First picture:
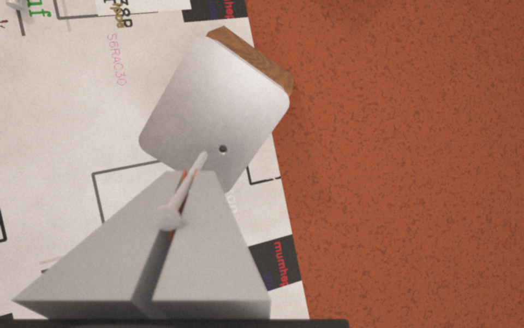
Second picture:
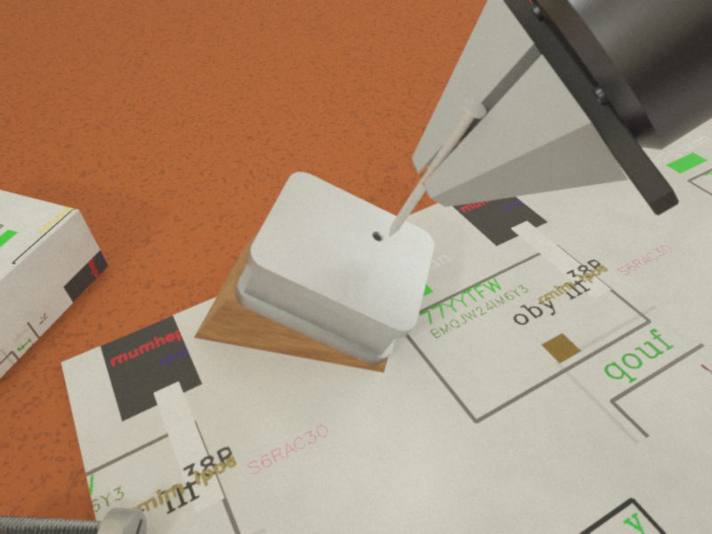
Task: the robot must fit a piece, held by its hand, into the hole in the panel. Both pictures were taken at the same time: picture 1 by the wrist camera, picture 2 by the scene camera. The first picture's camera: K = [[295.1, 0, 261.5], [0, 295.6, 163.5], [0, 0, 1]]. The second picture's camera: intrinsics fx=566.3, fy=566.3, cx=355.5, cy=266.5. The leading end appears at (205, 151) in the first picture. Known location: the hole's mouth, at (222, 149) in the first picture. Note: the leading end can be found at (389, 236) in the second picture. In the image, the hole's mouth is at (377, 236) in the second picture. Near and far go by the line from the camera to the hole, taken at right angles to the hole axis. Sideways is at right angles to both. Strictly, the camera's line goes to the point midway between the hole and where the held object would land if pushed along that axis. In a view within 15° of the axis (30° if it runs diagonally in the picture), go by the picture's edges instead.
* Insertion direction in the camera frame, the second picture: [-0.36, 0.57, 0.74]
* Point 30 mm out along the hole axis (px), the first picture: (212, 173)
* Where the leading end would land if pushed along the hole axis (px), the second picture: (380, 250)
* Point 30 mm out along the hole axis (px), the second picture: (413, 180)

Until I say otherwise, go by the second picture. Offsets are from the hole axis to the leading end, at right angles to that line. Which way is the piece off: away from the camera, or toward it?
toward

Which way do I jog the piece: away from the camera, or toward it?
away

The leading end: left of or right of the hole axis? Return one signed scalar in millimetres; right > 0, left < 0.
+3.4
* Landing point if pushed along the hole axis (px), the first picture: (209, 146)
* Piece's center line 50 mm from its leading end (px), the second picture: (460, 128)
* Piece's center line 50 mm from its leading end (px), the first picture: (174, 205)
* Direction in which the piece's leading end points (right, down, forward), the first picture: [0.00, -0.34, 0.94]

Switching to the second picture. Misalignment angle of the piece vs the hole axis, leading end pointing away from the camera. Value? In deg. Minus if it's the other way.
0
